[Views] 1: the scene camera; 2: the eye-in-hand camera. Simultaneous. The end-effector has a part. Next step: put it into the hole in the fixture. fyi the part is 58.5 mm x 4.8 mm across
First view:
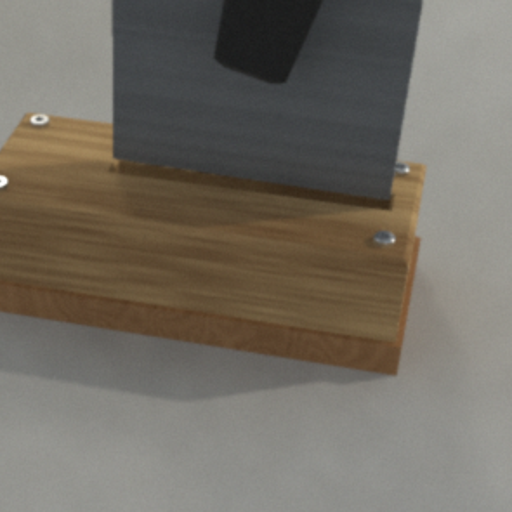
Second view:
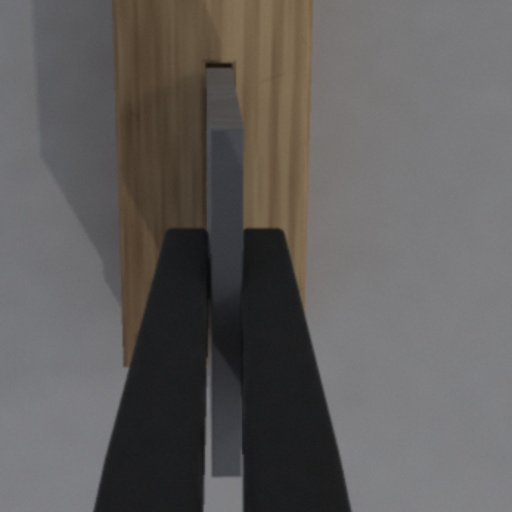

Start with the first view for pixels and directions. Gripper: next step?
It's lined up and straight, so slide it straight in.
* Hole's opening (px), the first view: (249, 182)
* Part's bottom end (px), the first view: (250, 174)
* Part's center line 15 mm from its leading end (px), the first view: (256, 107)
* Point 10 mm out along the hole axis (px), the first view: (252, 140)
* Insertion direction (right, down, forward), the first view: [0.00, 0.74, 0.68]
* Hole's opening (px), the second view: (218, 209)
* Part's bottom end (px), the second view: (218, 213)
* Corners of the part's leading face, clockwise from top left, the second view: (206, 67), (231, 67), (230, 347), (207, 347)
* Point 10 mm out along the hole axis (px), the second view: (218, 226)
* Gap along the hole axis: 2.1 mm
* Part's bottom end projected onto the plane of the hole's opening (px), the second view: (218, 210)
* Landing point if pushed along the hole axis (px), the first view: (250, 182)
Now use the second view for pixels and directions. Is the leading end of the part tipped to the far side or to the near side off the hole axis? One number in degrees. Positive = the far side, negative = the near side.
-1
